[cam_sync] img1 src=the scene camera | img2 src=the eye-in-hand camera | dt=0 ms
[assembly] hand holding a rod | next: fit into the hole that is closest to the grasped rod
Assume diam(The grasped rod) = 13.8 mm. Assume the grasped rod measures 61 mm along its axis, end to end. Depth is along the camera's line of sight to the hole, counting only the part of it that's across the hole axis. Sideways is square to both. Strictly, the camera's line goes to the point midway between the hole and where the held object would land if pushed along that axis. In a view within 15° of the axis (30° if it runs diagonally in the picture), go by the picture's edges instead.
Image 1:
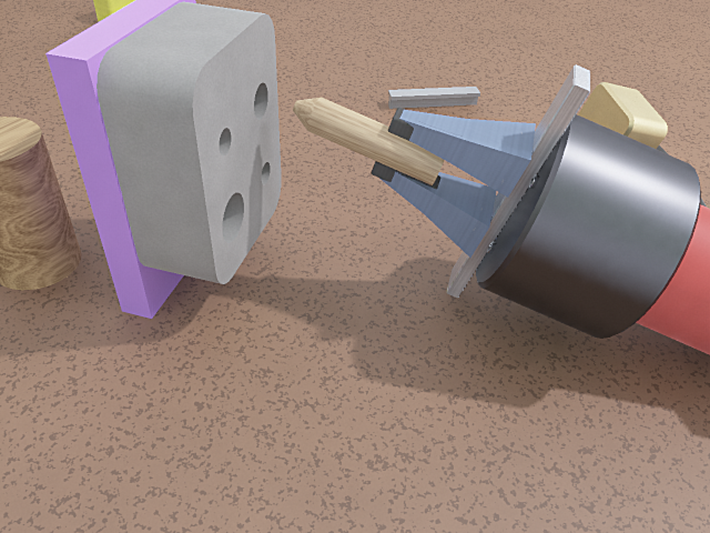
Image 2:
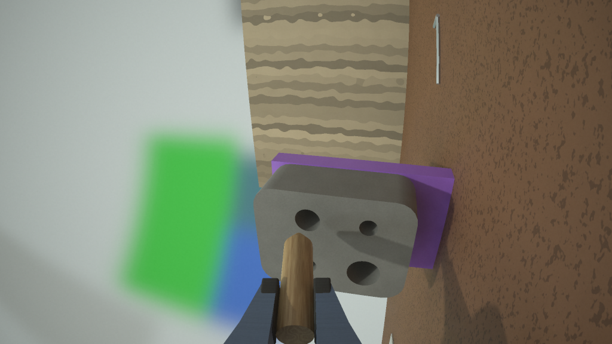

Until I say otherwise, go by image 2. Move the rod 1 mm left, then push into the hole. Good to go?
Not yet. That move goes the wrong way. Tilt the rod's rear end 14.1 deg left and 5.7 deg to the far side, pivoting on its tip. Move the rod 1 mm right. Then slide it straight in.
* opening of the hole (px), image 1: x=261, y=101
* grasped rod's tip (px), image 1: x=295, y=105
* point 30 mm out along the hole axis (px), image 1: x=334, y=114
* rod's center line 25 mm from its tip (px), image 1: x=354, y=131
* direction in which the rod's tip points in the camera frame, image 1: [-0.92, -0.40, 0.00]
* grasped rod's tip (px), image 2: x=298, y=235
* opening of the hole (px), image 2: x=307, y=220
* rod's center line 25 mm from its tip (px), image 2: x=297, y=269
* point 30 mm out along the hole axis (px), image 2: x=290, y=255
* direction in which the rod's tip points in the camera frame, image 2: [0.00, -0.43, 0.90]
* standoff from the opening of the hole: 14 mm
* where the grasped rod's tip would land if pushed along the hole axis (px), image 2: x=306, y=220
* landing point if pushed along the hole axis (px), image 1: x=260, y=99
